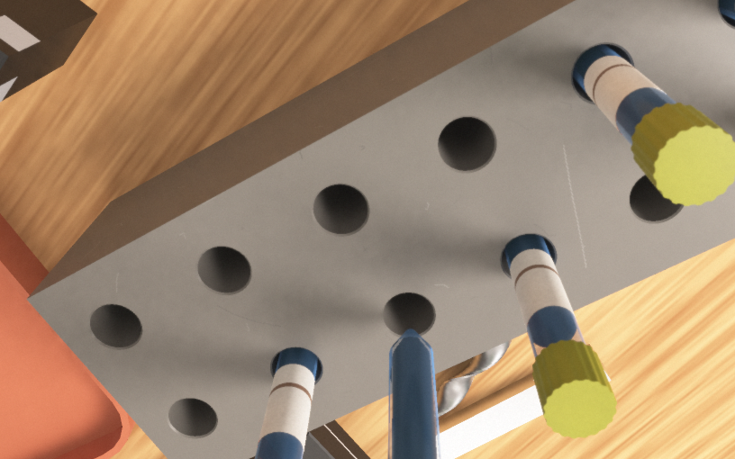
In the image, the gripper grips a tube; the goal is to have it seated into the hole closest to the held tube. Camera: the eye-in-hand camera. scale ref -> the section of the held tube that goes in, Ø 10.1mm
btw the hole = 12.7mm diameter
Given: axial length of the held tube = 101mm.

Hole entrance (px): [408, 315]
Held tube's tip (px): [410, 333]
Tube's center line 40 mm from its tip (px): [414, 448]
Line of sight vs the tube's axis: 33°
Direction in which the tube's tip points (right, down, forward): [0.00, -0.42, 0.91]
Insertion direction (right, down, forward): [0.00, -0.42, 0.91]
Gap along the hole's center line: 6.8 mm
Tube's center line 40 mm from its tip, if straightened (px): [414, 448]
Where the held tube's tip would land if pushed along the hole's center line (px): [409, 317]
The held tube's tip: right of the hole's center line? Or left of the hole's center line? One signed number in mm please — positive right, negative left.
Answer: 0.4
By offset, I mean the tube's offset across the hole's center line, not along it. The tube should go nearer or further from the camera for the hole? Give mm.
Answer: Nearer, 0.7 mm.
